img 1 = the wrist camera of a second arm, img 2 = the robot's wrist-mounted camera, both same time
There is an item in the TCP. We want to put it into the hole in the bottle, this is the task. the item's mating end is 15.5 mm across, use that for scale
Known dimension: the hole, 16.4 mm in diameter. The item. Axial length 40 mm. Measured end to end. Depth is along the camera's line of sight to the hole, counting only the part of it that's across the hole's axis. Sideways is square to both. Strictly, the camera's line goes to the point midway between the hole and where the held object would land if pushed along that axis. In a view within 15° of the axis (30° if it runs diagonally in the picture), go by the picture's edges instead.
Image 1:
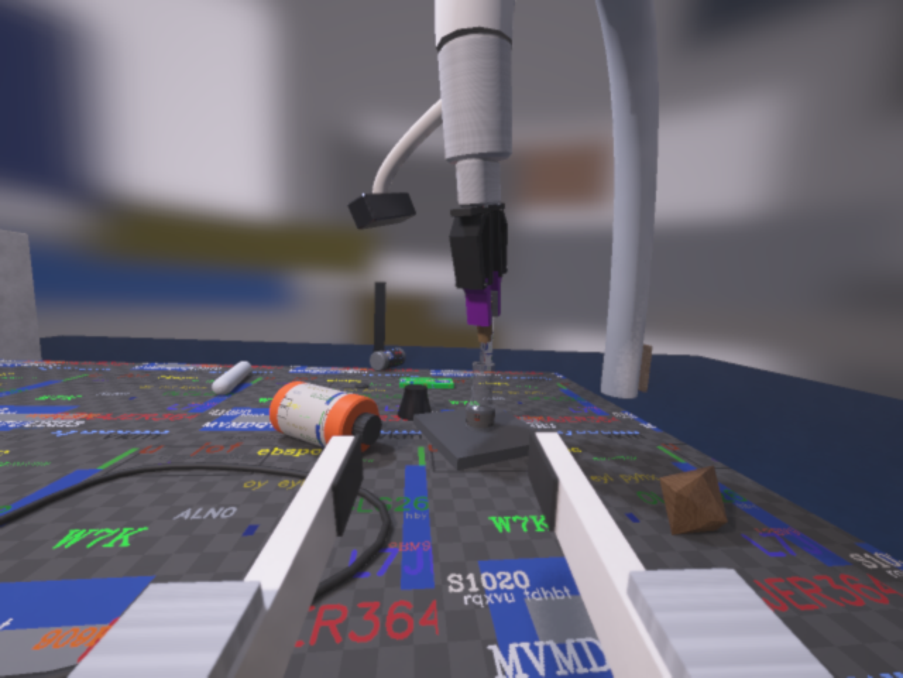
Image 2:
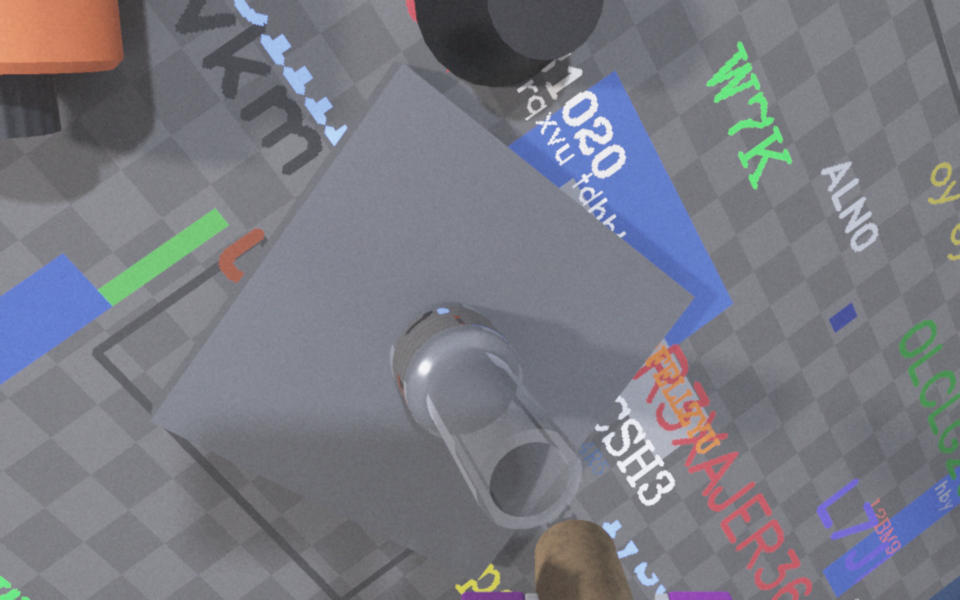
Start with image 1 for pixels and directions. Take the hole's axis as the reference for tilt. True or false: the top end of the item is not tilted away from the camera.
True
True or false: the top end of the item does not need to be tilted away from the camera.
False
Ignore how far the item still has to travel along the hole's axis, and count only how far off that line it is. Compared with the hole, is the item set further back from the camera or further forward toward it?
Further forward
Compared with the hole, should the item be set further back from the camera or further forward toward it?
Further back
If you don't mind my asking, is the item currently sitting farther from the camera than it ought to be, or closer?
closer
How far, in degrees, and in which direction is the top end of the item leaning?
5° to the left
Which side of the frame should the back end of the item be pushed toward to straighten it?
Right
